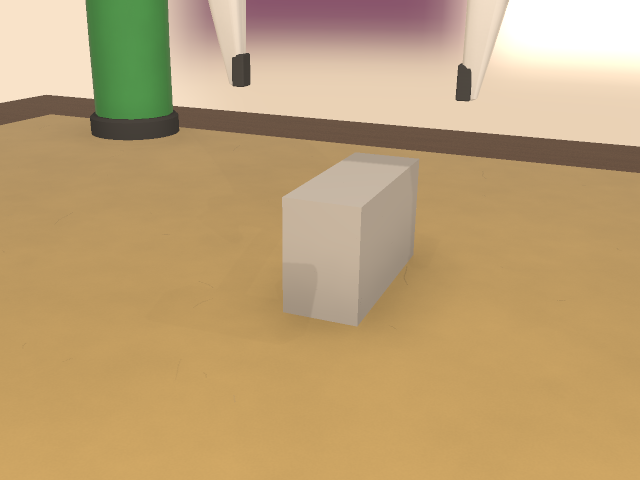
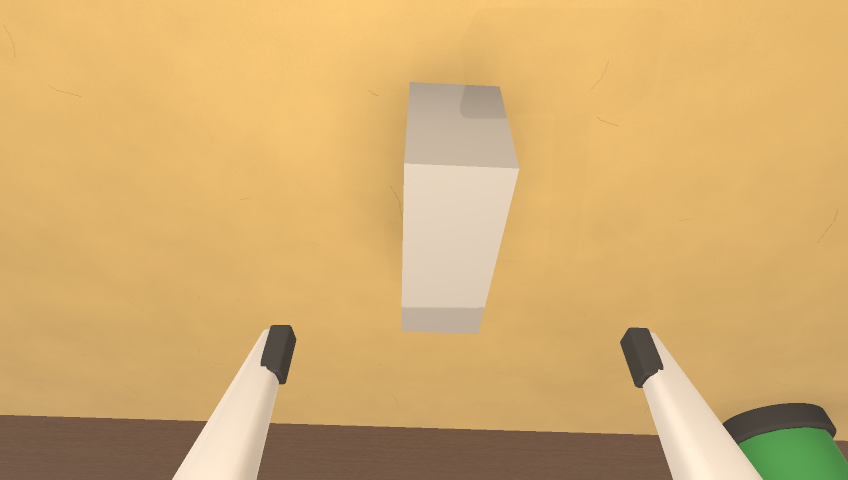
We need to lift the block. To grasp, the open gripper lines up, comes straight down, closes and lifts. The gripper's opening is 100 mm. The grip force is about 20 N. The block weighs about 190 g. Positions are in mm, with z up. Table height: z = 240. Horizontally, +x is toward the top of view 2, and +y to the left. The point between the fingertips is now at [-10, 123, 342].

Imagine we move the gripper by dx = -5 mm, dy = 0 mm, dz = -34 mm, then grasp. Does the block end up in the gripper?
No.

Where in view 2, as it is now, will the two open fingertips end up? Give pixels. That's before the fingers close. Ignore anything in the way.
[316, 258] and [588, 260]
